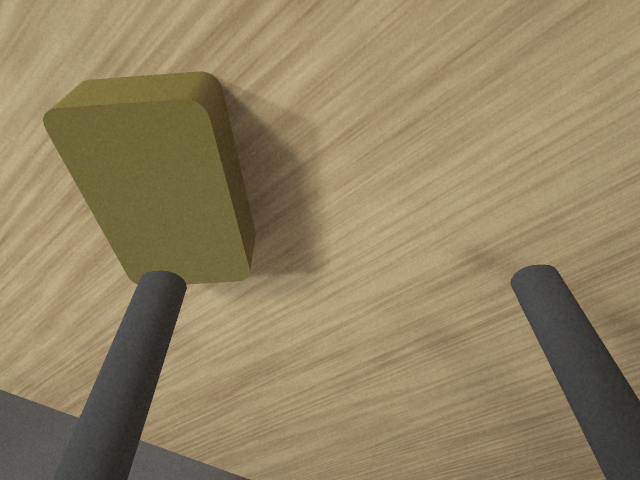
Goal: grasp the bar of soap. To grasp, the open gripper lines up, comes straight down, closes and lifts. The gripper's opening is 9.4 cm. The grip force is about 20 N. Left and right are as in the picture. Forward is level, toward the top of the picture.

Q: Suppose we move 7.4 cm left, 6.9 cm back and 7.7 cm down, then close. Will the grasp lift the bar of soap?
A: No
